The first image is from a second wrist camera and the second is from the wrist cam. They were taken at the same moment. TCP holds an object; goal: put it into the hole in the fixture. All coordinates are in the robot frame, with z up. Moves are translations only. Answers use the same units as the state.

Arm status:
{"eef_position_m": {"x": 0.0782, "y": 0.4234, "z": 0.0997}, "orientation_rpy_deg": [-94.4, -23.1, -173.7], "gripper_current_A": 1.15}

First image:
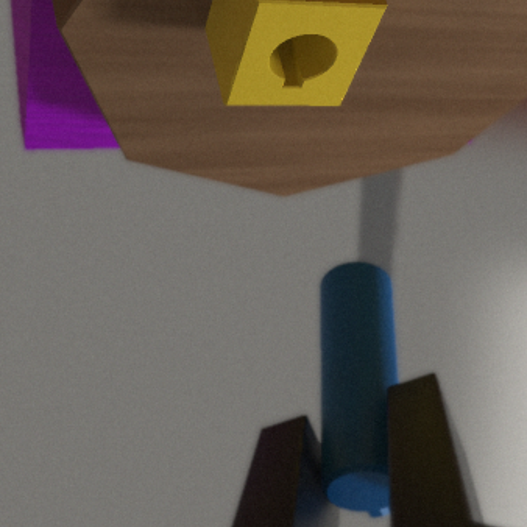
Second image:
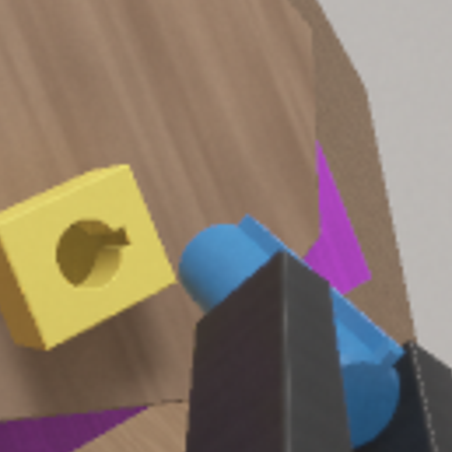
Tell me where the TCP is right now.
{"x": 0.0782, "y": 0.4234, "z": 0.0997}
